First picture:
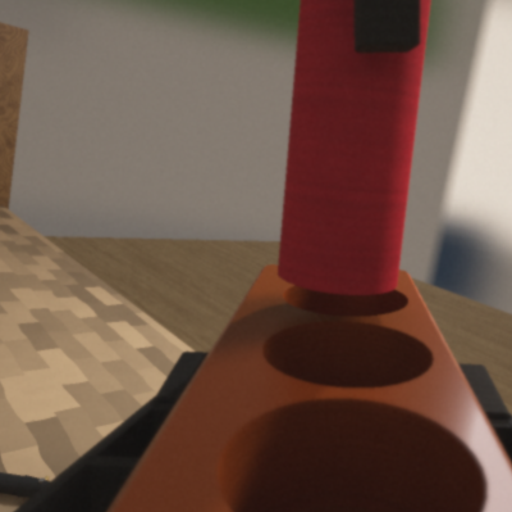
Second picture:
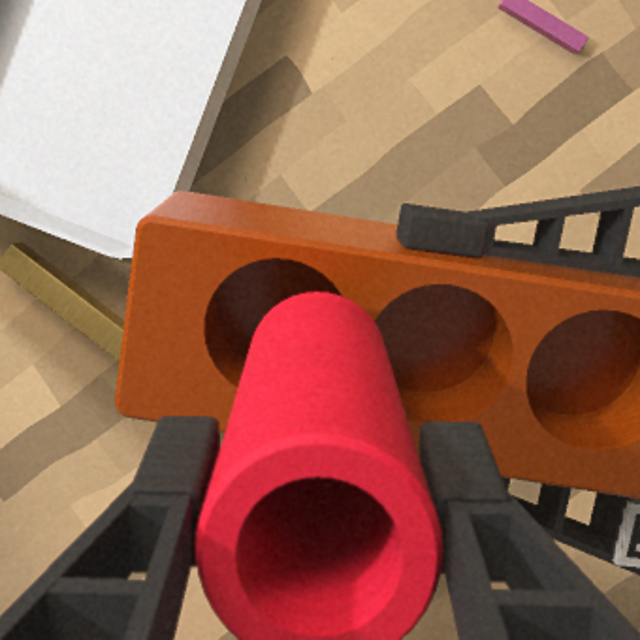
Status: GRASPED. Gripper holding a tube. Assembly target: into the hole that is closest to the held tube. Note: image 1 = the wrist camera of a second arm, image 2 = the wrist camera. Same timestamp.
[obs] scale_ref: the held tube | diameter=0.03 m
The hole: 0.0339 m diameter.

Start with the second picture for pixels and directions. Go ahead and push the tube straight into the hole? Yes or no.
No. Swing the tube's back end 3° away from the viewer, pivoting on its tip. Shift the tube 0.96 cm to the left and 0.30 cm toward the viewer. Then push it straight in.
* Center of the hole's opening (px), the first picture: (345, 296)
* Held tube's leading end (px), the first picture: (337, 277)
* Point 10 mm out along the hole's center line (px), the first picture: (346, 260)
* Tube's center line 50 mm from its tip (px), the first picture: (357, 71)
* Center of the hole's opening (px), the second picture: (277, 330)
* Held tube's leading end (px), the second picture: (317, 359)
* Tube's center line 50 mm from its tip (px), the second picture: (318, 459)
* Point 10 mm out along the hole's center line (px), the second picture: (274, 345)
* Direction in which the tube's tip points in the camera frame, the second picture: [0.02, -0.09, 1.00]
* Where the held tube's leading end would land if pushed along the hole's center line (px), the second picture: (317, 346)
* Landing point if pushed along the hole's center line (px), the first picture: (336, 306)
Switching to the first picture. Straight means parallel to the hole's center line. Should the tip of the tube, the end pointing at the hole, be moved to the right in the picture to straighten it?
Yes
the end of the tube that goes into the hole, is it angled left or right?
left
